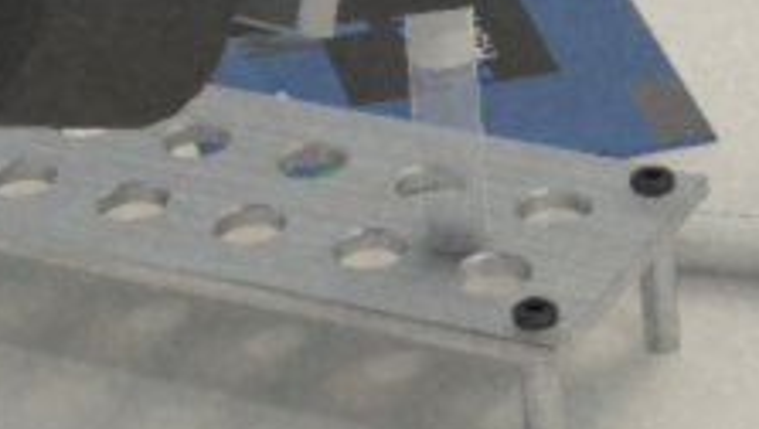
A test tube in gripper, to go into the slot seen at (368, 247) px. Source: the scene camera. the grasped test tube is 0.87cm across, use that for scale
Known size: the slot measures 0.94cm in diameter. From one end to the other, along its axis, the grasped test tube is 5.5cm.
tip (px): (456, 237)
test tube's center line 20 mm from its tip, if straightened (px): (444, 104)
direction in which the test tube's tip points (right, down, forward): [0.13, 0.90, 0.42]
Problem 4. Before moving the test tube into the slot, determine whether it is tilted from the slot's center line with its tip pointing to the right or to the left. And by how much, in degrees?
0°
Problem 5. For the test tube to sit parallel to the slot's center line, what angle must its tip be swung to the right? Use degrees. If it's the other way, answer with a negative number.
0
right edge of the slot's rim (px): (403, 244)
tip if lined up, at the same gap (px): (368, 246)
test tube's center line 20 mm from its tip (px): (445, 104)
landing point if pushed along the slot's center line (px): (456, 238)
